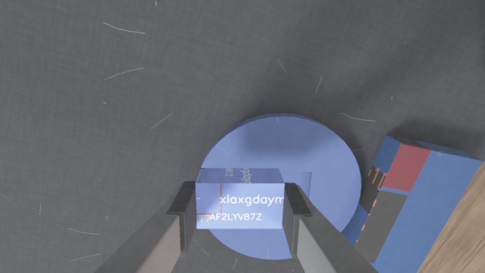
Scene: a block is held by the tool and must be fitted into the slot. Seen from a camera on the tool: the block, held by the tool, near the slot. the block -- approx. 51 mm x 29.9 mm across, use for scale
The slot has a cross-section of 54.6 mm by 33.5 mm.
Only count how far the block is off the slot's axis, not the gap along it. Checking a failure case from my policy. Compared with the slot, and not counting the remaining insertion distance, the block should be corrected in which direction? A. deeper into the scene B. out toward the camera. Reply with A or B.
A

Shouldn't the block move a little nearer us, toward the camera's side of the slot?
No

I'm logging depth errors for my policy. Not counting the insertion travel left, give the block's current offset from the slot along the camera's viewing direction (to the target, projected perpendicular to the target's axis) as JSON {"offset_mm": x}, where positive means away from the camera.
{"offset_mm": -25.8}

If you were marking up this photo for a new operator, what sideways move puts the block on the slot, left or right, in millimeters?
Right, 27.6 mm

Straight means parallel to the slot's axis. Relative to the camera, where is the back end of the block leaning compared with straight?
Toward the camera

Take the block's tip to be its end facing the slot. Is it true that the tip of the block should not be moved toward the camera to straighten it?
No

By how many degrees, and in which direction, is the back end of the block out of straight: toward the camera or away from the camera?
4.3°, toward the camera
